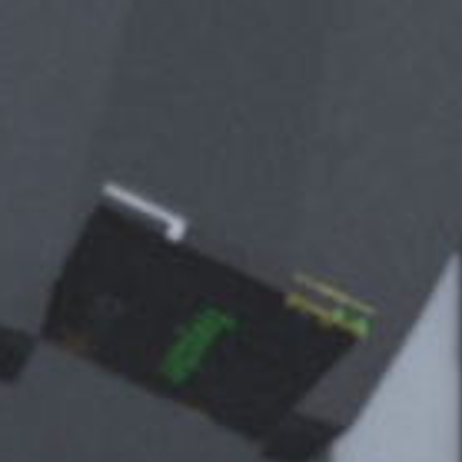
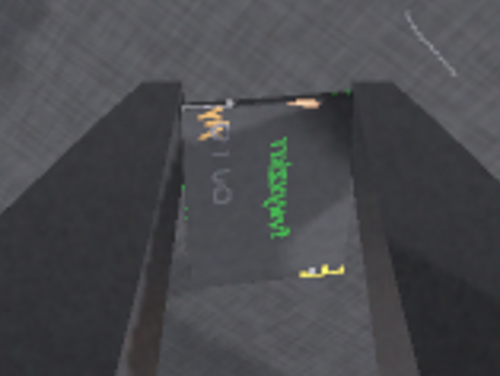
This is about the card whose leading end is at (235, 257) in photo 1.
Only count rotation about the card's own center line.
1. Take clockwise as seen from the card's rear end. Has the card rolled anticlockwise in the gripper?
yes
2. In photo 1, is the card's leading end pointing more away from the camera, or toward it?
toward
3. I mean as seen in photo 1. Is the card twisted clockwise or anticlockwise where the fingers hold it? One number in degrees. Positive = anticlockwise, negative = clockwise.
-10
